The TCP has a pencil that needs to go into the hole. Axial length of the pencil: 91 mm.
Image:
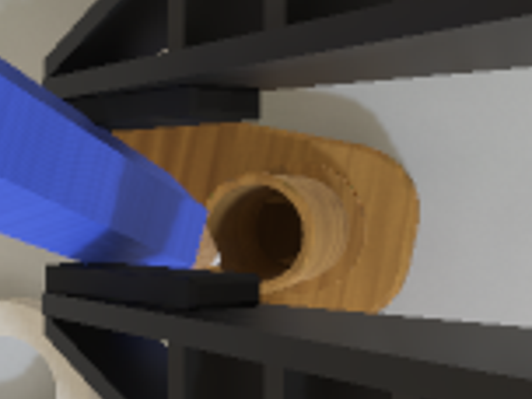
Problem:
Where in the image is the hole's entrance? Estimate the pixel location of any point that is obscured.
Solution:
[254, 233]
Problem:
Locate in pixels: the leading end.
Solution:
[215, 260]
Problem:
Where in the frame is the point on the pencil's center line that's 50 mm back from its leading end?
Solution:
[55, 176]
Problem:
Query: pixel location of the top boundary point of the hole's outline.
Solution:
[254, 184]
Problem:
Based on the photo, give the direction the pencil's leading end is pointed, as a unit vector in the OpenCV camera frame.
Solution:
[0.31, 0.17, 0.94]
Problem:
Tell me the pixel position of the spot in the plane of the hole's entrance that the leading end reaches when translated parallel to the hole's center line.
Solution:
[223, 258]
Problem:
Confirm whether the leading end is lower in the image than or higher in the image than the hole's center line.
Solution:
lower
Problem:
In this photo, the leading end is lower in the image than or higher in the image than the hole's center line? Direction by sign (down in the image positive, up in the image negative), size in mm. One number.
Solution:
3
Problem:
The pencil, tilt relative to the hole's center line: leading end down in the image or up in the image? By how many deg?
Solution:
down, 10°
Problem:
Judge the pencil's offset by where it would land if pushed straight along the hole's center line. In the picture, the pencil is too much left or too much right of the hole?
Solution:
Too much left
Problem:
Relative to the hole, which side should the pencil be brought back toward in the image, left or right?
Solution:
Right
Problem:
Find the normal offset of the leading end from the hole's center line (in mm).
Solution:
5 mm
